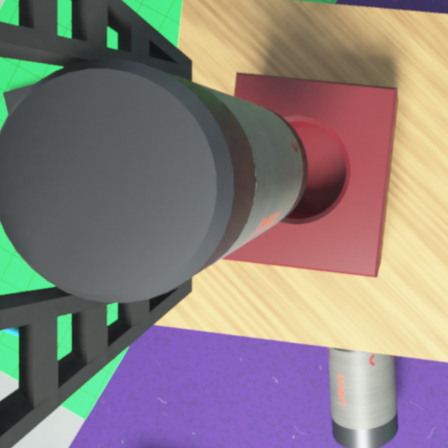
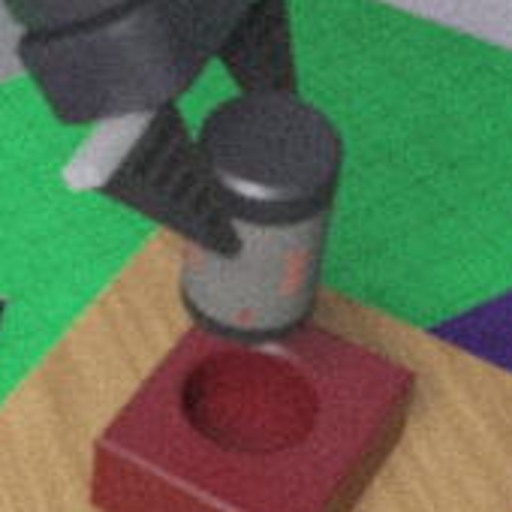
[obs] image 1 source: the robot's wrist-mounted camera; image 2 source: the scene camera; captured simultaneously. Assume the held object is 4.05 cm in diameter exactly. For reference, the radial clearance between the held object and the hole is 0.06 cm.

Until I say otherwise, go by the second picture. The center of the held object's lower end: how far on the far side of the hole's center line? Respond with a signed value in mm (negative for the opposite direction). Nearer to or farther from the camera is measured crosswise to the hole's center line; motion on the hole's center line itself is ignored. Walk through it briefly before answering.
The second picture: leading end at [246, 295], hole at [250, 395]
The first picture: leading end at [246, 167], hole at [296, 170]
Let g be the gap along the axis, d the offset away from the second picture's camera, and s the offset to the right in the second picture
s ≈ -5.2 mm
In the second picture it looks 28.4 mm out along the axis: 0.65 g + 0.76 d = 28.4
In the first picture it looks 0.2 mm across the axis (down is positive): -0.94 d - 0.35 s = 0.2
Solving: g = 41.7 mm, d = 1.7 mm
So: 1.7

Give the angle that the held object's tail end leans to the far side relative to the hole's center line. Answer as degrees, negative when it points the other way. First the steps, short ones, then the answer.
If it were straight, the held object would be seen about 44° from end-on
It's seen about 40° from end-on
Its tail end leans 44 - 40 = 4° to the near side, so its leading end points to the far side
So: -4

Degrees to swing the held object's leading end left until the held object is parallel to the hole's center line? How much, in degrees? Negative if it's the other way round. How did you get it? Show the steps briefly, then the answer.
Leading end at [246, 295]
50 mm back along its center line: [264, 181]
If it were straight, that would be at [263, 172]
The difference has a component of 2.6 px right
At about 3.6 px/mm, that's 2.6 / 3.6 = 0.7 mm
Its tail end leans asin(0.7 / 50) = 1° that way, so its leading end points left
So: -1

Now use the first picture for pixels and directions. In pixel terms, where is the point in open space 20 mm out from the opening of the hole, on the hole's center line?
[282, 169]

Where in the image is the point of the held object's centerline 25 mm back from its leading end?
[214, 171]

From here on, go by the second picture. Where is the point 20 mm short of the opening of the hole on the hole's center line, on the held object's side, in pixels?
[256, 351]

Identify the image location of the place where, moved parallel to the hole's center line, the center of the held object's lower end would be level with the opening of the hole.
[234, 388]

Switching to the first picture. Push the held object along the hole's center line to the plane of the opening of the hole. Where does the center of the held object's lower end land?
[283, 169]

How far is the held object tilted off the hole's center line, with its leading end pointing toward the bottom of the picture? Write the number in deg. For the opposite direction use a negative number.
-3
